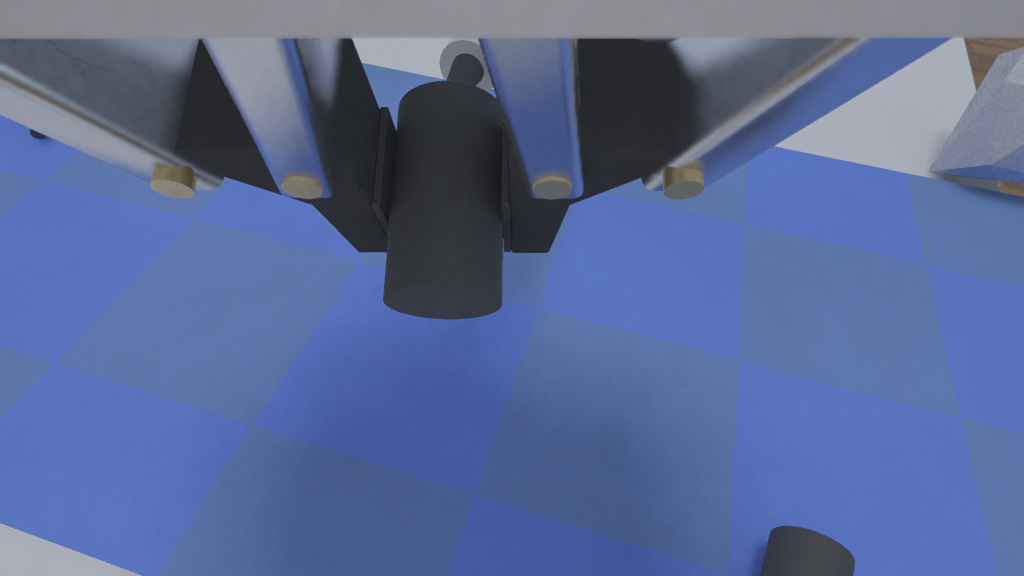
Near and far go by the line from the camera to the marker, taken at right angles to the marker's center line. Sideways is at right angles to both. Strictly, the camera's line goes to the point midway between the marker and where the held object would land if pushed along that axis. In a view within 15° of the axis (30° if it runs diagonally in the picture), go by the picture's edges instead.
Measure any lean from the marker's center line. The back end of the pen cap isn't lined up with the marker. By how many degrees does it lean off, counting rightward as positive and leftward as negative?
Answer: +23.8°

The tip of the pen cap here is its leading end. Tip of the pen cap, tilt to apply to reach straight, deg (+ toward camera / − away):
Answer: -12.5°

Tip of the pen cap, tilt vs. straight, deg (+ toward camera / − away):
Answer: 12.5°

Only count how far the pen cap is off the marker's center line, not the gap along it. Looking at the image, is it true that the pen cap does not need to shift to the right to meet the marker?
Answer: Yes
